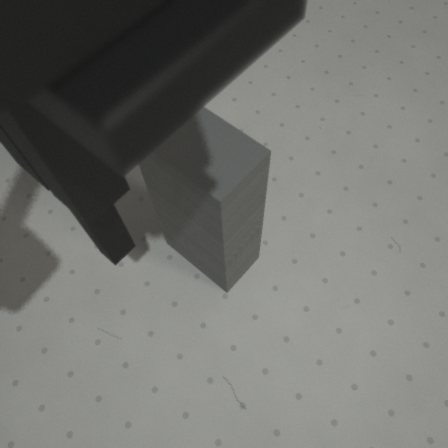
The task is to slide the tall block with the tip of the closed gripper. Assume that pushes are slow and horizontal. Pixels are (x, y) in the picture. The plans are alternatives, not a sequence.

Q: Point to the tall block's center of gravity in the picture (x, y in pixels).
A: [206, 208]

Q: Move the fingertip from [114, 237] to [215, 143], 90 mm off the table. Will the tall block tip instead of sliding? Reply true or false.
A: true

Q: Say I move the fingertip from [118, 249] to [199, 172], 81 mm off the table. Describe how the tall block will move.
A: It starts to tip over.
